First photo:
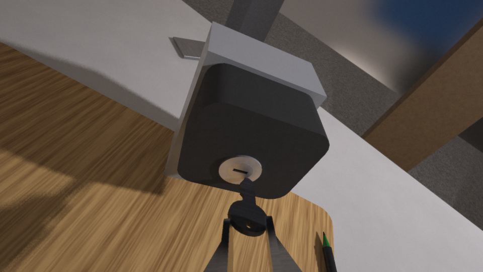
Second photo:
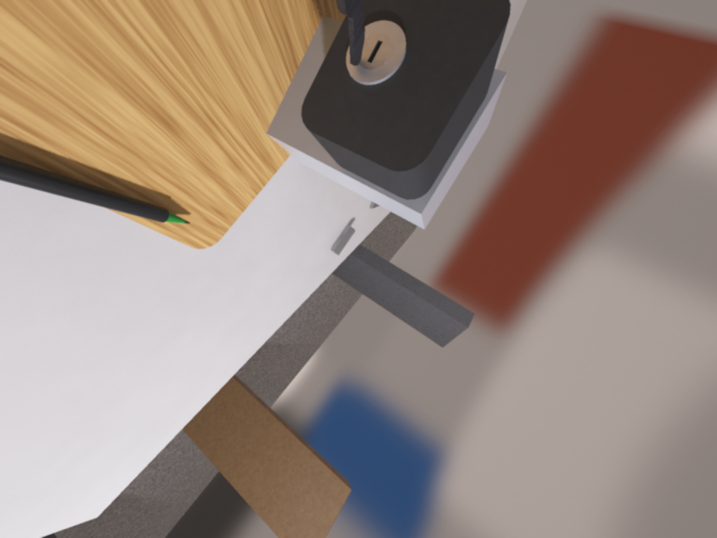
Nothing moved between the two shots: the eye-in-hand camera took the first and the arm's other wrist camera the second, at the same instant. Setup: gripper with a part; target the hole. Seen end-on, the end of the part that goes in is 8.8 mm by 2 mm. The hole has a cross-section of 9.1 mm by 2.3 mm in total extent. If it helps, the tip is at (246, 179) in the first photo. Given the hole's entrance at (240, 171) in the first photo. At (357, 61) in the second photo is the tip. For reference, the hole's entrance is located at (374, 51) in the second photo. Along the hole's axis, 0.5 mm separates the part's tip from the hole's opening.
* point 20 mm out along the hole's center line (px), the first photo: (241, 201)
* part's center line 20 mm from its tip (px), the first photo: (247, 201)
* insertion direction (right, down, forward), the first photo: [-0.02, -0.69, 0.73]
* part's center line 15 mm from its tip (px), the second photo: (357, 25)
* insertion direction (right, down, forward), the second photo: [0.30, 0.03, 0.95]
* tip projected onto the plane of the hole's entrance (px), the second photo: (357, 62)
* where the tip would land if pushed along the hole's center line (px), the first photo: (246, 178)

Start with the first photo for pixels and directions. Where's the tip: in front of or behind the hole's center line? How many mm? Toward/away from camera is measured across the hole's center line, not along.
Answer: 6.9 mm behind

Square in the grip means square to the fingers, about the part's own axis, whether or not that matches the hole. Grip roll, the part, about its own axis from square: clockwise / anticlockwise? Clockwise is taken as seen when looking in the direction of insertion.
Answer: clockwise

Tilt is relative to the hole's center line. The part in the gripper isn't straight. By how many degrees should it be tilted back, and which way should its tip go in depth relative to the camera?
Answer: 17°, tip toward the camera

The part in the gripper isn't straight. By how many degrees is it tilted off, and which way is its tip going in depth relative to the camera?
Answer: 17°, tip away from the camera

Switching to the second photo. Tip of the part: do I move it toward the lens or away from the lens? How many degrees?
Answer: Toward the lens, 7°
